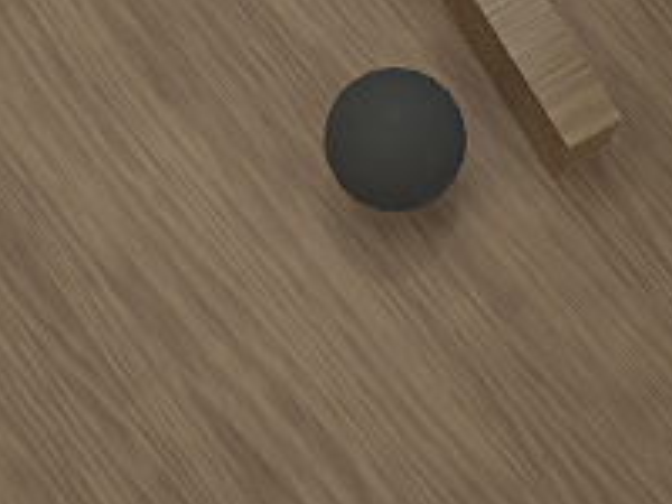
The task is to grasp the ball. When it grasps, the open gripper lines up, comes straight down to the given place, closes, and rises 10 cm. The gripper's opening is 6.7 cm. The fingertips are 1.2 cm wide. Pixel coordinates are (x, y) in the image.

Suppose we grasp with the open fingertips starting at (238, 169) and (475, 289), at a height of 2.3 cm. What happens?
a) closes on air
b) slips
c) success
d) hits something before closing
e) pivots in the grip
a
